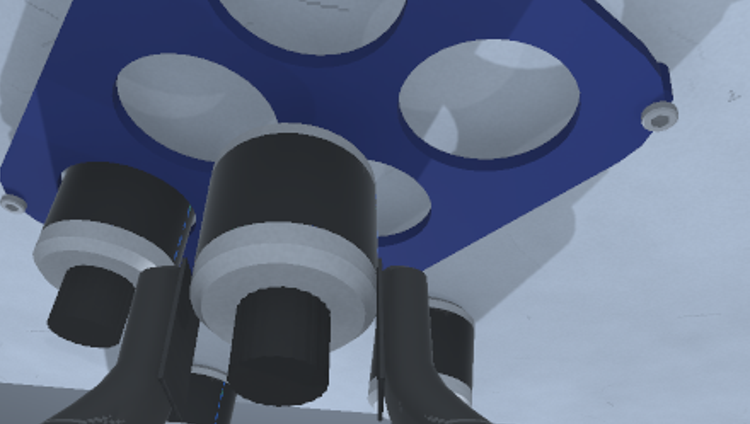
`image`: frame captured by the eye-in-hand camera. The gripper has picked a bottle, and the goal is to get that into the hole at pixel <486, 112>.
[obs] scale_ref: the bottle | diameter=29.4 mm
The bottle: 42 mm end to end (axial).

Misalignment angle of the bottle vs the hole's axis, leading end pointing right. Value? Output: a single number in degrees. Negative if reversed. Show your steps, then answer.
Leading end at (295, 180)
30 mm back along its center line: (283, 314)
If it were straight, that would be at (265, 326)
The difference has a component of 20.1 px right
At about 6.31 px/mm, that's 20.1 / 6.31 = 3.2 mm
Its tail end leans asin(3.2 / 30) = 6° that way, so its leading end points left
Answer: -6

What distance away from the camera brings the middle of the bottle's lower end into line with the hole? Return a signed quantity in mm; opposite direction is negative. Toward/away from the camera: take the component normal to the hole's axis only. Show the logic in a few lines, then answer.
Leading end at (295, 180), hole at (486, 112)
Gap along the axis ≈ 10.8 mm
Pushed straight in, it lands at (304, 136)
Its miss has a component of 45.0 px farther from the camera
Scale that way ≈ 3.87 px/mm
Offset = 45.0 / 3.87 = 11.6 mm
Answer: -11.6

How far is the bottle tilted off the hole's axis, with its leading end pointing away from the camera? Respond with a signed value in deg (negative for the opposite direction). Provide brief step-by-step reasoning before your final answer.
If it were straight, the bottle would be seen about 52° from end-on
It's seen about 44° from end-on
Its tail end leans 52 - 44 = 8° closer to the camera, so its leading end points farther from the camera
Answer: 8
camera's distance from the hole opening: 12.6 cm
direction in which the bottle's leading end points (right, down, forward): [0.00, -0.79, 0.61]
